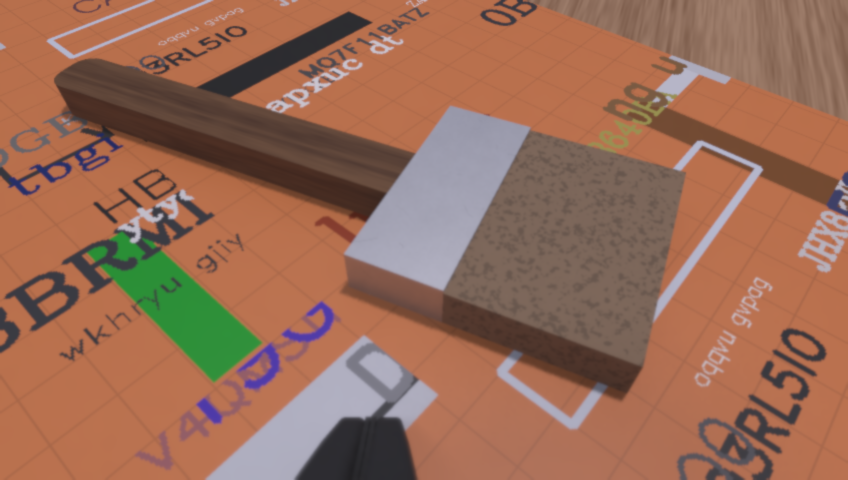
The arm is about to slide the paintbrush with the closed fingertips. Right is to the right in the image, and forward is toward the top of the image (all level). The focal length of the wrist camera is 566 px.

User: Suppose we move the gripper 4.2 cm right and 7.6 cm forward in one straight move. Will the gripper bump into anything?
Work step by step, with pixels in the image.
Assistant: Path of the gripper's tip: (371, 428) to (533, 173)
Height above the table: 0.7 cm to 0.7 cm
After 3.1 cm, a finger hits the paintbrush at (468, 305).
Answer: Yes
